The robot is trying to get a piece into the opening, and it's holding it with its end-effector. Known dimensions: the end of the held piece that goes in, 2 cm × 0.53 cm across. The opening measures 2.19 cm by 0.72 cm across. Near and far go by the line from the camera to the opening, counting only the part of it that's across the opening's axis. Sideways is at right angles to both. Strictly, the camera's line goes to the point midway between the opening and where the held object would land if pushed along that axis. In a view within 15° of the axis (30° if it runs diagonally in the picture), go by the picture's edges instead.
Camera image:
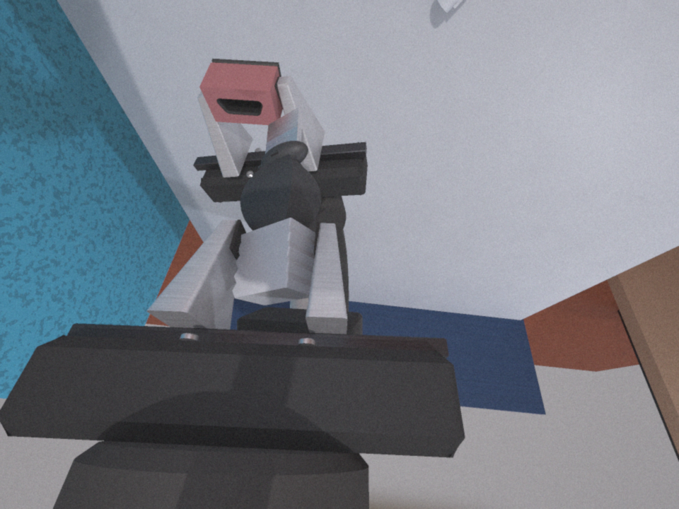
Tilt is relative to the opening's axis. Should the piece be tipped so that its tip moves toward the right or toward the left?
Its tip should move toward the right.
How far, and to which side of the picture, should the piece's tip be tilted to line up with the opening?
7° to the right
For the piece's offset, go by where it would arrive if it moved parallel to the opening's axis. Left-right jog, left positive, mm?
22.1 mm
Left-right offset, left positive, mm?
-22.1 mm
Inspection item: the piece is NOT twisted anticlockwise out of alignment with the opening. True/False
False
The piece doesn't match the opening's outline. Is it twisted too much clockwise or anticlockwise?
anticlockwise
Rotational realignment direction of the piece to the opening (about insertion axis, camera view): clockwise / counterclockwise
clockwise
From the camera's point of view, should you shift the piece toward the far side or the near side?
The far side
